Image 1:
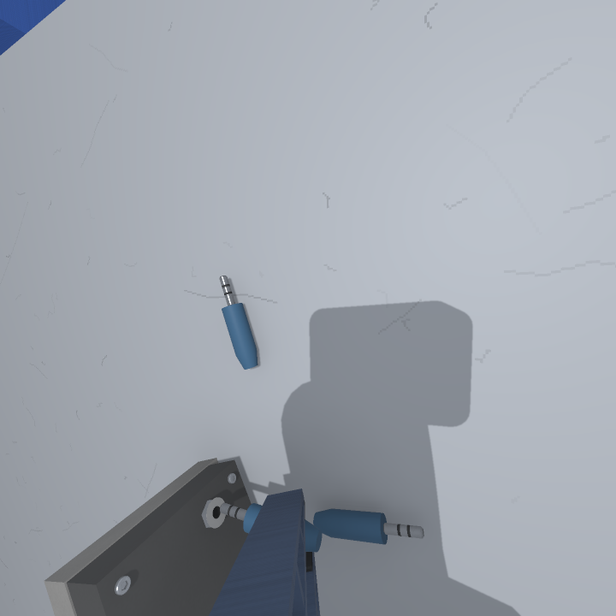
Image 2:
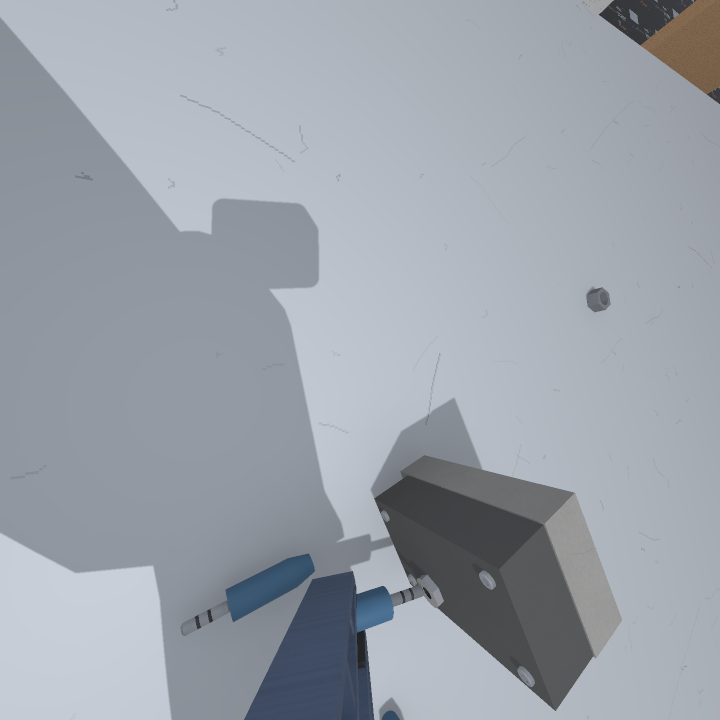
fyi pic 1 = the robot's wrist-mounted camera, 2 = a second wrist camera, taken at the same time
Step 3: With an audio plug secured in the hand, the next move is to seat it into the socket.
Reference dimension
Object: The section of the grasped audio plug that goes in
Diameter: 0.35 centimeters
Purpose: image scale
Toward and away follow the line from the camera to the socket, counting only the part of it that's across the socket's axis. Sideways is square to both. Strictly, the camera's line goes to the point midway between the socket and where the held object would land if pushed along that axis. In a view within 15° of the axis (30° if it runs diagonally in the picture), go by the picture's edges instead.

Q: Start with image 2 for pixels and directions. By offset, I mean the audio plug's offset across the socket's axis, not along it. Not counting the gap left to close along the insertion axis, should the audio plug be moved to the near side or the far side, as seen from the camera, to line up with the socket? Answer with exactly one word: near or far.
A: near

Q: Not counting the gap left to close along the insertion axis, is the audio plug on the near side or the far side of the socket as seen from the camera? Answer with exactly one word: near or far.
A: far

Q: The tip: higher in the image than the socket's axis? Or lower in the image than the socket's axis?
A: higher

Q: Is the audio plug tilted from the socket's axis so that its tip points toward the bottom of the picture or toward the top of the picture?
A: down

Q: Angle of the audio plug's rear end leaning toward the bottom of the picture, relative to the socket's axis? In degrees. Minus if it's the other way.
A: -17
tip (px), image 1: (221, 507)
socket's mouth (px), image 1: (216, 512)
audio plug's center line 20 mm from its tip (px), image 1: (263, 521)
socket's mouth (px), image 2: (427, 592)
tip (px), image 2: (421, 590)
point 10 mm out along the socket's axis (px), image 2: (405, 613)
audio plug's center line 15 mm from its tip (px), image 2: (383, 603)
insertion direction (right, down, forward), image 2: [0.82, -0.37, 0.43]
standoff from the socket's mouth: 1 mm
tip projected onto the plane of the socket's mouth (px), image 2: (422, 589)
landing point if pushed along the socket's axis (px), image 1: (220, 507)

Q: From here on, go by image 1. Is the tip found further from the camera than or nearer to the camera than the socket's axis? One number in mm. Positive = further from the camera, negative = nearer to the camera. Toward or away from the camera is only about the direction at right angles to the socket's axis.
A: 2

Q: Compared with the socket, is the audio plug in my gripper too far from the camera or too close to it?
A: It's too far from the camera.
